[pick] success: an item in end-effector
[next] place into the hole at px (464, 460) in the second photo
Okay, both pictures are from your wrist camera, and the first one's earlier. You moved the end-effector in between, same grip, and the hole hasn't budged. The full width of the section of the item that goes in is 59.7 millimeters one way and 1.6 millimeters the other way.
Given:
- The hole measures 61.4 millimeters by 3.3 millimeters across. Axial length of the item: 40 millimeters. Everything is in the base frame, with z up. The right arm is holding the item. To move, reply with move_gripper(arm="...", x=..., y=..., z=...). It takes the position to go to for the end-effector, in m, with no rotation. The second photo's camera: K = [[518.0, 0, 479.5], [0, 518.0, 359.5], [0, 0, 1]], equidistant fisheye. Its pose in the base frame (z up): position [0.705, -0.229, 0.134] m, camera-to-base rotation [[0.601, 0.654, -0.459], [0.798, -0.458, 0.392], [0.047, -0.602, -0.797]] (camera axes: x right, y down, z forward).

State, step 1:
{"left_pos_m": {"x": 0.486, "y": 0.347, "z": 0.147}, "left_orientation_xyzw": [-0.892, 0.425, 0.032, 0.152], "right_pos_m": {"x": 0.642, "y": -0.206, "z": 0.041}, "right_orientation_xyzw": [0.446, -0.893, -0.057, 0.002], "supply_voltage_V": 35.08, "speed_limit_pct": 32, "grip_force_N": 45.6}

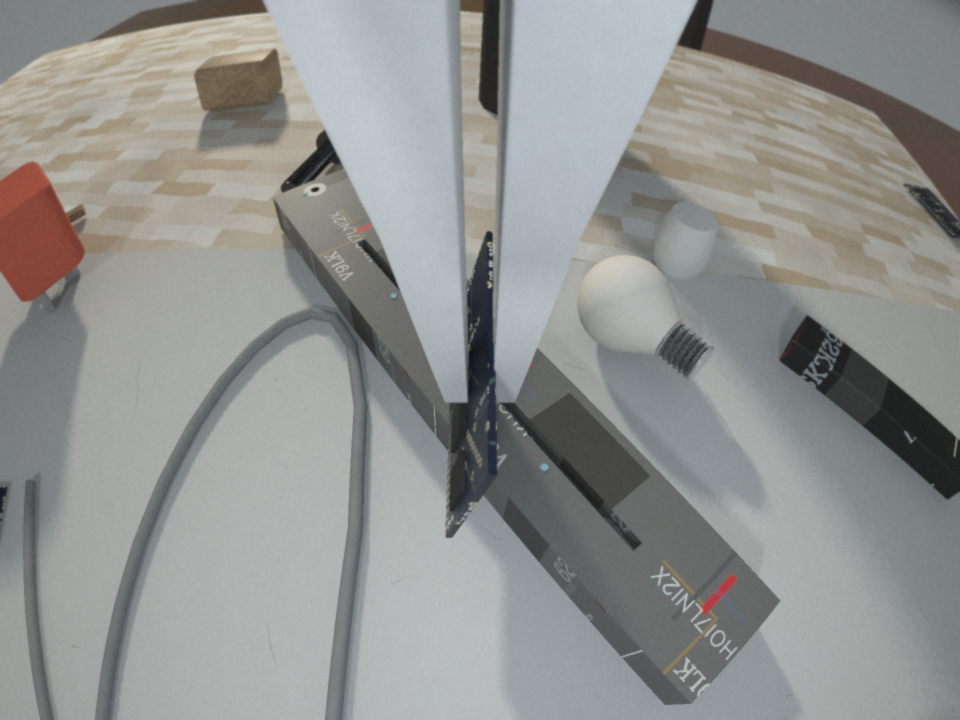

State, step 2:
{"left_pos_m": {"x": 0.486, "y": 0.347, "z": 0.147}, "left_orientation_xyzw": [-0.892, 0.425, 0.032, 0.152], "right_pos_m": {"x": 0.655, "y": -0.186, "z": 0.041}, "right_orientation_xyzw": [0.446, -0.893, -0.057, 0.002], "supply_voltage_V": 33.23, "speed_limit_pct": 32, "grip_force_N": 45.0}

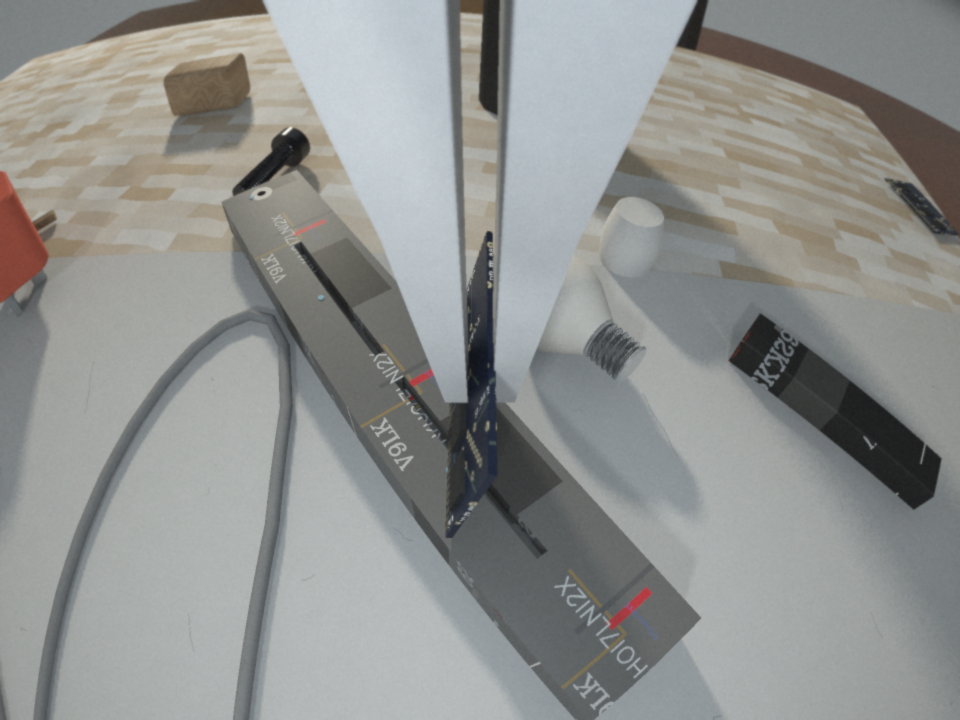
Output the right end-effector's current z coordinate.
0.041 m

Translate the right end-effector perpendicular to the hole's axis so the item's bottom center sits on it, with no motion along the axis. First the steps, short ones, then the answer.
Now at {"x": 0.655, "y": -0.186, "z": 0.041}
Move by {"x": 0.009, "y": -0.003, "z": 0.000}
x: 0.655 + 0.009 = 0.664
y: -0.186 - 0.003 = -0.189
z: 0.041 + 0.000 = 0.041
=> move_gripper(arm="right", x=0.664, y=-0.189, z=0.041)
